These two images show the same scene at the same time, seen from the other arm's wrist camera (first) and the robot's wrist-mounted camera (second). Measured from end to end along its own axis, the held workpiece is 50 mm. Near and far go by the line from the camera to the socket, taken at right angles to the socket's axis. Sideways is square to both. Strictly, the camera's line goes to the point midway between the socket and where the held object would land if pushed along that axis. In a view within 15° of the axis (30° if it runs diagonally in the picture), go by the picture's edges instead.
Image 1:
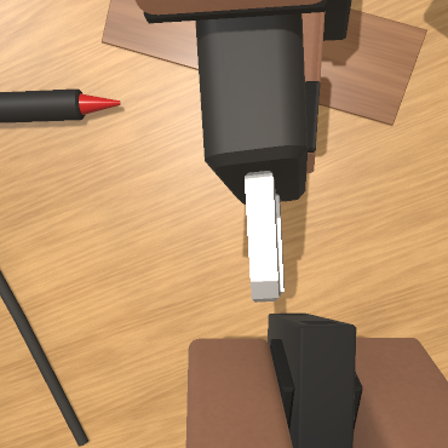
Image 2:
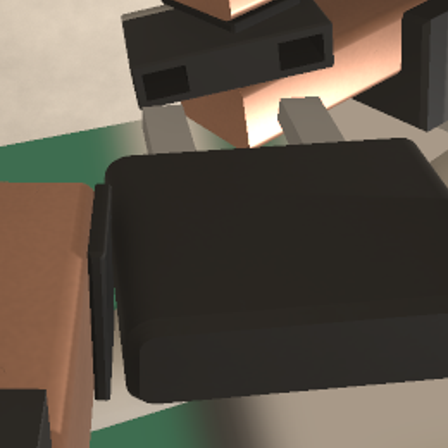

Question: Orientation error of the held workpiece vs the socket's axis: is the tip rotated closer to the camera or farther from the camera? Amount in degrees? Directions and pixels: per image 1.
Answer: 2 deg farther
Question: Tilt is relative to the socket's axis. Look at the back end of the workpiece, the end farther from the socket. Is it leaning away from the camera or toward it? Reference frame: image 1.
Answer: Toward it
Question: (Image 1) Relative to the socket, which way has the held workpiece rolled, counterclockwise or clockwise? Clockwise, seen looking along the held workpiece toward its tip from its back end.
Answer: clockwise
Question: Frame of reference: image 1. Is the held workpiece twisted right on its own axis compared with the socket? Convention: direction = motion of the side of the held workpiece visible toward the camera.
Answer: no
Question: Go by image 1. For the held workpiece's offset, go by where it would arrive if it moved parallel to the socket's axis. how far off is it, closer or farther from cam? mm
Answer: farther, 1 mm
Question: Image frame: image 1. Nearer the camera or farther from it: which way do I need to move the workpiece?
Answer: Nearer the camera.
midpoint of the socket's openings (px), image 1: [304, 317]
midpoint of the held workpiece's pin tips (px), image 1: [270, 297]
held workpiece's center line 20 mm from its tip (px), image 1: [264, 179]
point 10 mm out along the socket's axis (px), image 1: [305, 258]
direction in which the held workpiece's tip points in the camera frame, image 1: [0.07, 0.99, 0.12]
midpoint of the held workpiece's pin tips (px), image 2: [229, 110]
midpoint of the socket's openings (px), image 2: [233, 68]
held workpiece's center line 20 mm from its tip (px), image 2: [260, 187]
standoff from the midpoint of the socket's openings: 4 mm
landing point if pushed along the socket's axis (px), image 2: [225, 100]
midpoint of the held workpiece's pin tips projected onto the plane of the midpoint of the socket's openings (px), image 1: [270, 317]
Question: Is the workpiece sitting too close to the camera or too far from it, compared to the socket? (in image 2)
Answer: Too far
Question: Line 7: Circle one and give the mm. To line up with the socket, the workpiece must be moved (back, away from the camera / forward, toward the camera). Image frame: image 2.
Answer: Forward, toward the camera, 5 mm
